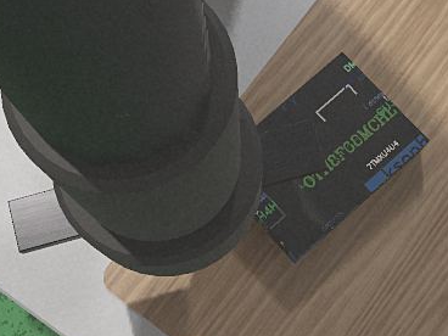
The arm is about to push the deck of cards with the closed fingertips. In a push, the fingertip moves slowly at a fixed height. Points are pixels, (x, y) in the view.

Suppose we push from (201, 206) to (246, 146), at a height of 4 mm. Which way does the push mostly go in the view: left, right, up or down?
up

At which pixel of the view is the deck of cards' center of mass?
(318, 157)

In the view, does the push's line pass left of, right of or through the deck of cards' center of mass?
Left of it

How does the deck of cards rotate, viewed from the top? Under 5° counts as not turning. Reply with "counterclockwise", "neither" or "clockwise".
clockwise
